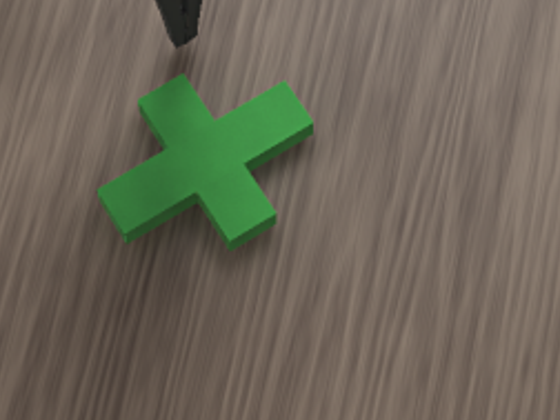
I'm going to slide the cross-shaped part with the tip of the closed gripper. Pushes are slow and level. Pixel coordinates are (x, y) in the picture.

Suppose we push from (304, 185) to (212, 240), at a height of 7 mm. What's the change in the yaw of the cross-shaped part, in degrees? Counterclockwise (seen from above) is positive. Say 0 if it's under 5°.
-36
